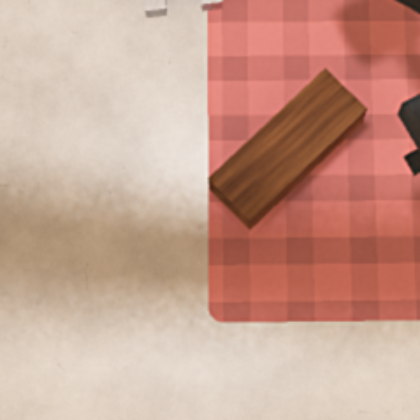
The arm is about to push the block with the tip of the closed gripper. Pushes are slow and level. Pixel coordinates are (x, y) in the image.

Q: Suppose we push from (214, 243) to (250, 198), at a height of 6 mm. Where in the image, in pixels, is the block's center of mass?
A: (287, 149)

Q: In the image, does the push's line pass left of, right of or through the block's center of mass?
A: Through it

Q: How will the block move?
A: It slides along with almost no turn.
